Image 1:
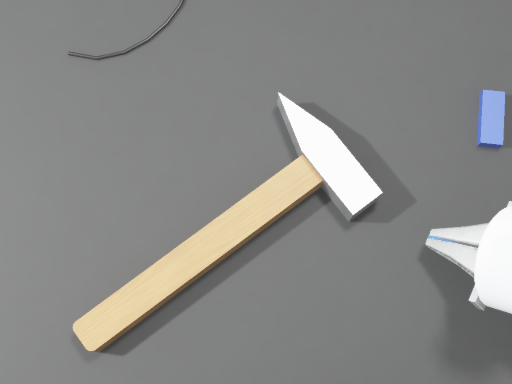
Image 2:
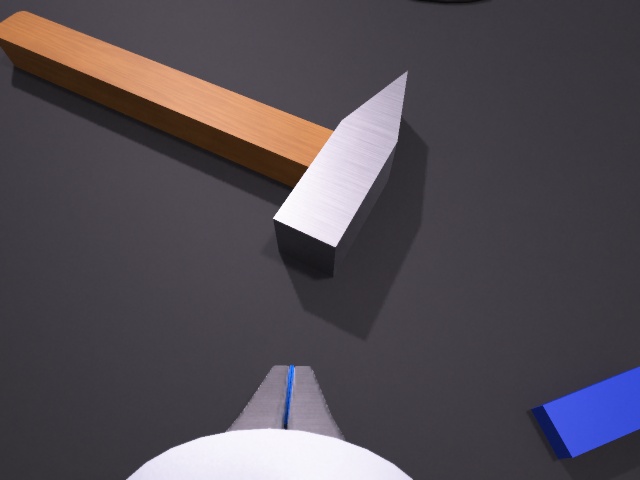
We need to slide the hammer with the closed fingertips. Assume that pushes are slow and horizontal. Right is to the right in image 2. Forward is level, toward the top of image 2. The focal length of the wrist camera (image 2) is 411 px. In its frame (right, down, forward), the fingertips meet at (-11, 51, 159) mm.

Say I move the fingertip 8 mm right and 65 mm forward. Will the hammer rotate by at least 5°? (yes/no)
no

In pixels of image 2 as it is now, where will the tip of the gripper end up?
(313, 230)

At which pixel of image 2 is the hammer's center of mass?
(324, 166)
